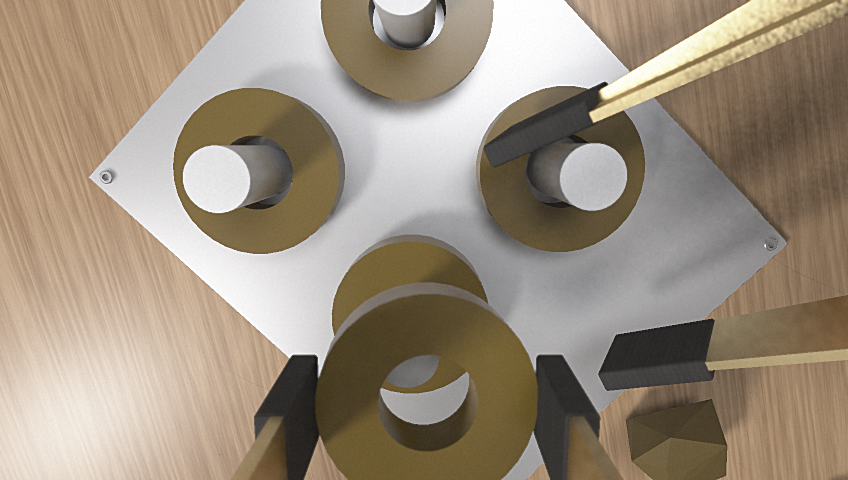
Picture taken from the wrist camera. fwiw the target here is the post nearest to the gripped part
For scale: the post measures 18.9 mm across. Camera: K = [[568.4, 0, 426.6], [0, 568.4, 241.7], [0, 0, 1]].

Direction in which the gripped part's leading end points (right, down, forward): [-0.07, -0.11, 0.99]
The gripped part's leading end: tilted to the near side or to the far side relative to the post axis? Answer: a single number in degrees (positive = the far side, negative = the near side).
4
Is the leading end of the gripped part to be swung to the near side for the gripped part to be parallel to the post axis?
Yes
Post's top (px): (407, 357)
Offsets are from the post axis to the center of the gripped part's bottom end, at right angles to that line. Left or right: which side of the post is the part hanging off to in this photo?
right
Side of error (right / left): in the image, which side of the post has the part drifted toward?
Right
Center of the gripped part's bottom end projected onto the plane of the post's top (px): (424, 370)
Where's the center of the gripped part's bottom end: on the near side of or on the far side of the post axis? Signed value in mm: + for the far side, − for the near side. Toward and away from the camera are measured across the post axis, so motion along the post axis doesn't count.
3.7
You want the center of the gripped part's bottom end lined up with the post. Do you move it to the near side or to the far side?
Near side
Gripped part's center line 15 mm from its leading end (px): (427, 401)
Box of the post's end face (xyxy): [375, 327, 438, 387]
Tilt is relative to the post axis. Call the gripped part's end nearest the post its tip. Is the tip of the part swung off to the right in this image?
No.
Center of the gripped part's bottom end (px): (424, 381)
